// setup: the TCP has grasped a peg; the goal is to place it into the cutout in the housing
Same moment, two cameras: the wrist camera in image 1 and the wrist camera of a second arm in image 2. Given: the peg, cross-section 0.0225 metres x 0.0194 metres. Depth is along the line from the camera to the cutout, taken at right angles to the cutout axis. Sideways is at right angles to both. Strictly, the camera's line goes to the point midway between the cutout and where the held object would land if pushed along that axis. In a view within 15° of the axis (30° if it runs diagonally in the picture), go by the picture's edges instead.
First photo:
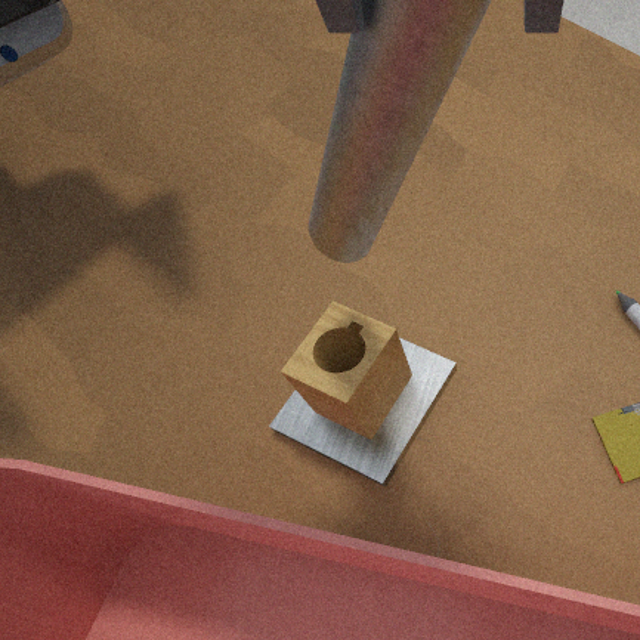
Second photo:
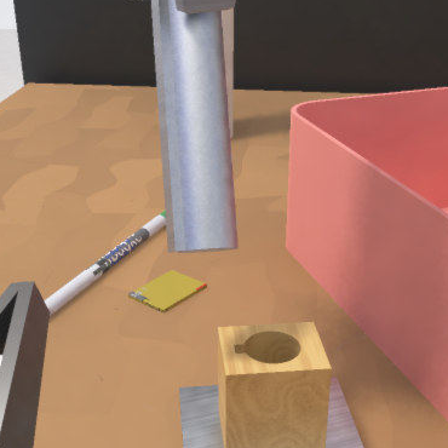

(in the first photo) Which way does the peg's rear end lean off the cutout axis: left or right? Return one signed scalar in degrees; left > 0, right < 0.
-18
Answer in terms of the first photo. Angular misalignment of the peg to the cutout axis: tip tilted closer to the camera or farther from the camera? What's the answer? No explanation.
Farther
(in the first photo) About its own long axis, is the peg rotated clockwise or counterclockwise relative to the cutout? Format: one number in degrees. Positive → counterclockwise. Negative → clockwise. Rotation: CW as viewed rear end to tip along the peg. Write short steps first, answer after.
Across its tip, its midline runs from [308, 223] to [371, 242]
Matched to the cutout, that would run from [313, 211] to [367, 253]
So it's rolled about 27° counterclockwise
Final answer: 27
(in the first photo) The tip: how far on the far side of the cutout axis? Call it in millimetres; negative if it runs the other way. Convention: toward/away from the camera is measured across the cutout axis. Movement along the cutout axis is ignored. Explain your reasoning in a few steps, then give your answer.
The first photo: tip at [341, 232], cutout at [339, 349]
The second photo: tip at [207, 250], cutout at [272, 346]
Let g be the gap along the axis, d the offset away from the first photo's camera, and s the offset to the right in the first photo
s ≈ 17.7 mm
In the first photo it looks 31.0 mm out along the axis: 0.59 g + 0.81 d - 0.06 s = 31.0
In the second photo it looks 29.5 mm out along the axis: 0.83 g - 0.51 d + 0.25 s = 29.5
Solving: g = 37.7 mm, d = 12.1 mm
Final answer: 12.1
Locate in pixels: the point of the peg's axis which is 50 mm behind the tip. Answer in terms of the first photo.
[379, 124]
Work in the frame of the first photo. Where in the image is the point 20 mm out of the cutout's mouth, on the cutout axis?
[320, 317]
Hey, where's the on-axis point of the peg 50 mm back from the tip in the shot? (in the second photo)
[196, 94]
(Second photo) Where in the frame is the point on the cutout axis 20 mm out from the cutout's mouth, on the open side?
[273, 296]
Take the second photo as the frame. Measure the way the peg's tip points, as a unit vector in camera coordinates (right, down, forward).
[0.07, 1.00, -0.05]
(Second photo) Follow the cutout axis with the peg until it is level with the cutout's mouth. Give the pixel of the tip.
[209, 349]
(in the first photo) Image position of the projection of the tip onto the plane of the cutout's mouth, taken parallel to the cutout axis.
[371, 307]
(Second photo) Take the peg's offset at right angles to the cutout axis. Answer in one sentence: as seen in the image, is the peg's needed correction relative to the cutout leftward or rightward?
Its needed correction is rightward.
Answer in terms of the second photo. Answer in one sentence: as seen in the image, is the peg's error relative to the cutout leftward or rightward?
Its error is leftward.
